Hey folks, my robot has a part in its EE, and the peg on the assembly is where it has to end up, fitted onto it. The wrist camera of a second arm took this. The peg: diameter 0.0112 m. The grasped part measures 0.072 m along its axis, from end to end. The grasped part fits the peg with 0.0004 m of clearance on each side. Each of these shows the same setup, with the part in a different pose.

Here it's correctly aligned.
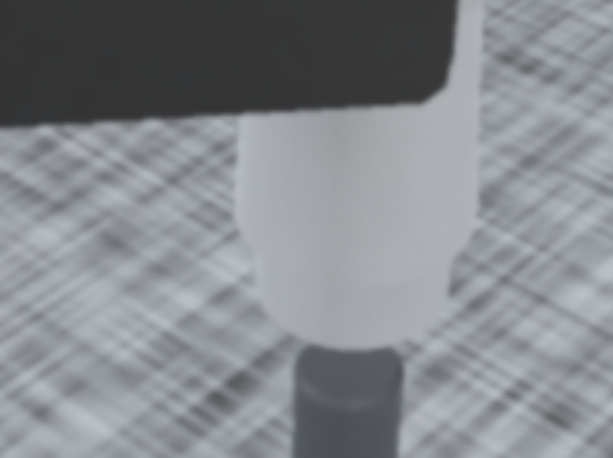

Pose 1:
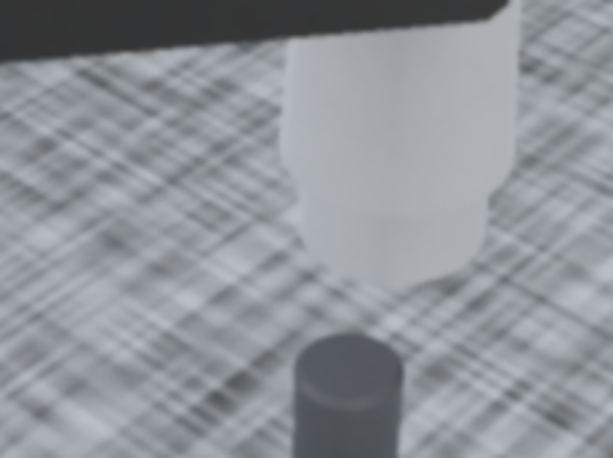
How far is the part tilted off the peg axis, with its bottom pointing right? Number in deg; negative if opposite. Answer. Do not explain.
0
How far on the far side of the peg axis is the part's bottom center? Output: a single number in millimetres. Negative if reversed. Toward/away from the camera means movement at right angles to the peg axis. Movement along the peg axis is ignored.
7.8
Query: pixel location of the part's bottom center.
(391, 228)
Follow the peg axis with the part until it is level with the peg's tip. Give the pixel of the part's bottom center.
(386, 314)
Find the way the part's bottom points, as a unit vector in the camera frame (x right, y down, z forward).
[-0.02, 0.73, 0.69]

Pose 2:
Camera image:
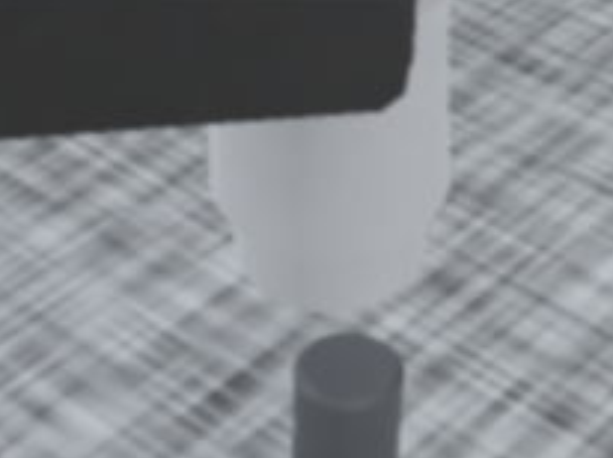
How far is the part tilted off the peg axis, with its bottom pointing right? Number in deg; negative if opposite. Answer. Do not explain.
1
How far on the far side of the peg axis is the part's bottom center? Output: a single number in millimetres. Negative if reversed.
4.4
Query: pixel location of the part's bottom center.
(329, 244)
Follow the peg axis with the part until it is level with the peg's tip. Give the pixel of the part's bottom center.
(326, 334)
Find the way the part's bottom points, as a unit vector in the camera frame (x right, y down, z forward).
[0.01, 0.61, 0.79]

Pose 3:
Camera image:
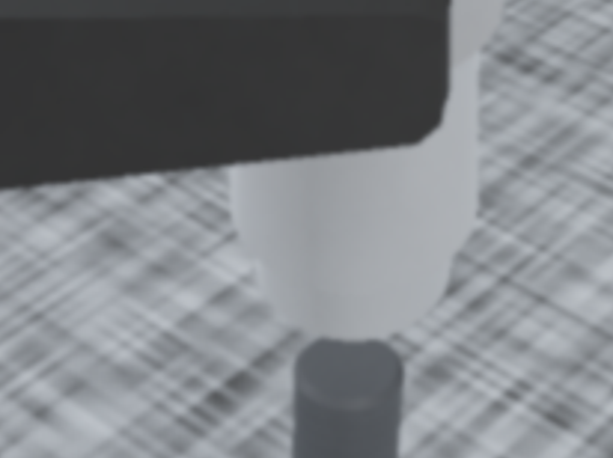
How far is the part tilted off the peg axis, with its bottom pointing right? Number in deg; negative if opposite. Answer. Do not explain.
1
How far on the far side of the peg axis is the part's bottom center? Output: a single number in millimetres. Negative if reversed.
0.0
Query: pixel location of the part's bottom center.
(353, 264)
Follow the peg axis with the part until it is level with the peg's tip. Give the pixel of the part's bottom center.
(348, 365)
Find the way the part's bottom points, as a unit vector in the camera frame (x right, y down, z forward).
[0.02, 0.56, 0.83]

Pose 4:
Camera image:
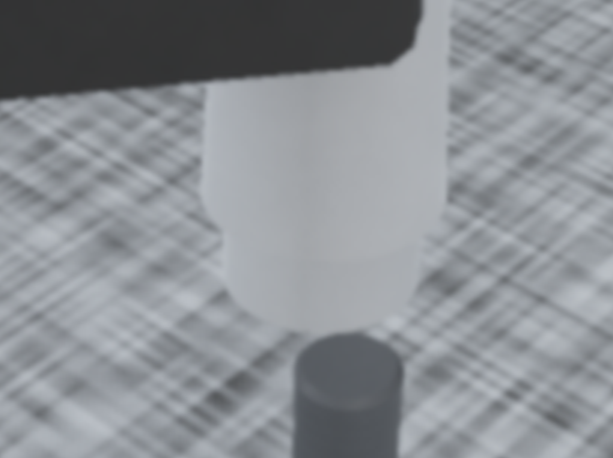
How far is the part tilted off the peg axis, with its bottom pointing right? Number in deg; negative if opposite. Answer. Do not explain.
-1
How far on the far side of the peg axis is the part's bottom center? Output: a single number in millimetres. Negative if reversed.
-1.3
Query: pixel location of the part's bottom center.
(320, 275)
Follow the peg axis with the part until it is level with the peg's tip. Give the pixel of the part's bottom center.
(318, 372)
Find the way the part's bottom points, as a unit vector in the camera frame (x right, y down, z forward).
[-0.02, 0.75, 0.66]
